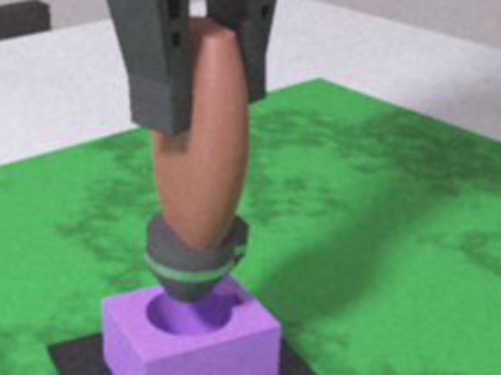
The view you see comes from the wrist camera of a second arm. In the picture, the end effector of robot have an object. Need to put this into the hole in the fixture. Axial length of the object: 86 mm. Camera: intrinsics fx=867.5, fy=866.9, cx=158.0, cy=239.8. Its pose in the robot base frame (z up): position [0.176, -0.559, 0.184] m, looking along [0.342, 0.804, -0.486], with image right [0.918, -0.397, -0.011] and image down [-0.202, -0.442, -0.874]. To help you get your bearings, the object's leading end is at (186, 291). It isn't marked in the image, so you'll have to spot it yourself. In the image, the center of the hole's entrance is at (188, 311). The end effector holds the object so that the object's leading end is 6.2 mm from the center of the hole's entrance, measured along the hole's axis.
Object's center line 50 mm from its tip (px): (197, 148)
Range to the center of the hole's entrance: 28.1 cm
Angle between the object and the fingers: 6°
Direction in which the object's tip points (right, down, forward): [-0.05, 0.86, 0.50]
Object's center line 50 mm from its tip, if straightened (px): (187, 147)
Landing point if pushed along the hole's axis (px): (186, 307)

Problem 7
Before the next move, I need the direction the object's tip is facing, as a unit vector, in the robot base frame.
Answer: [-0.05, 0.04, -1.00]

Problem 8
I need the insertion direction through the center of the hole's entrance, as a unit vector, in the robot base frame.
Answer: [0.00, 0.00, -1.00]

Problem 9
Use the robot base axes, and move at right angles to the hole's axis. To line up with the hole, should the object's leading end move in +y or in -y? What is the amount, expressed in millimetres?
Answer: -y, 2.2 mm

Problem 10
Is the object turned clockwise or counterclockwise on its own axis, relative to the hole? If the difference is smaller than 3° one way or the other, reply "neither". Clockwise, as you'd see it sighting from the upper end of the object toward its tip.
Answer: neither

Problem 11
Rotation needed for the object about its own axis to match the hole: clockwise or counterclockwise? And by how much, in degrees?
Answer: 0°

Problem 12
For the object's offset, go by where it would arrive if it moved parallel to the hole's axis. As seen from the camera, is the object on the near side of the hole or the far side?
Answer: far

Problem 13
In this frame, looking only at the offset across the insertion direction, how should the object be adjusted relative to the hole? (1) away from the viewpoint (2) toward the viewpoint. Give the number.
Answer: 2

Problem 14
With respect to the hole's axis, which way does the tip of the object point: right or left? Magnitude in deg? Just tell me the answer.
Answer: Left, 3°

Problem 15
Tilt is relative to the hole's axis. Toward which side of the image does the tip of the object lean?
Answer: Left

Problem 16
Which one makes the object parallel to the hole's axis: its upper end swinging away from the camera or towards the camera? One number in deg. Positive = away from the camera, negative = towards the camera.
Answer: 1

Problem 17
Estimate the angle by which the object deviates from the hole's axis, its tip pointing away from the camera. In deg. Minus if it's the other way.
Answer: 1

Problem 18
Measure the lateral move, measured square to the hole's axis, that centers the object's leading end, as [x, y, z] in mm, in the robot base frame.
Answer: [-0.2, -2.2, 0.0]
